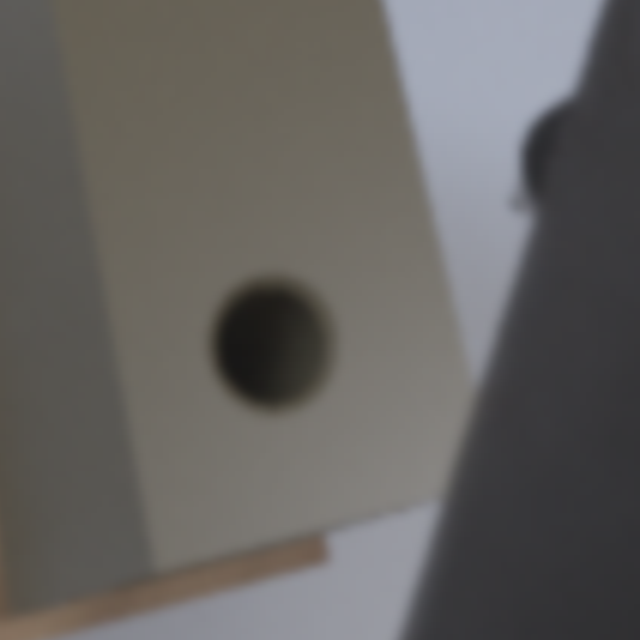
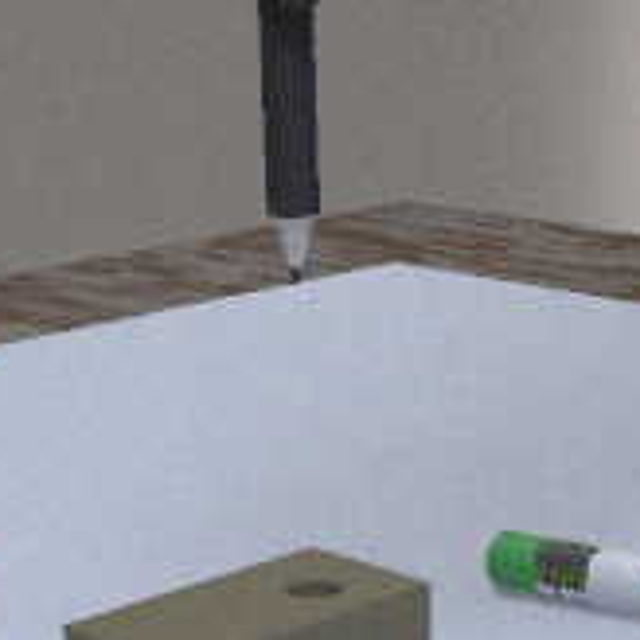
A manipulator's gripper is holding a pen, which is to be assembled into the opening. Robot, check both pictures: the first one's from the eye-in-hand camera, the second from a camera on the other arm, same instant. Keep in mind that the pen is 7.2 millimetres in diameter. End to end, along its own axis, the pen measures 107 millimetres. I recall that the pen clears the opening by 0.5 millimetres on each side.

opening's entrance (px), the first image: (274, 343)
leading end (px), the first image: (515, 204)
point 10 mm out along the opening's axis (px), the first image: (318, 320)
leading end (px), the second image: (296, 283)
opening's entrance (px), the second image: (314, 586)
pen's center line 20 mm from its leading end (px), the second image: (290, 134)
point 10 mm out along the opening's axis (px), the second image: (312, 520)
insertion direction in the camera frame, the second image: [0.03, 0.92, 0.38]
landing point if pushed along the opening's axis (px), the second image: (306, 586)
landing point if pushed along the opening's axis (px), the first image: (281, 330)
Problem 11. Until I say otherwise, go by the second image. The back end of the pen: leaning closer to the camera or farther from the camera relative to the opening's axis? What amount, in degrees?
1° closer
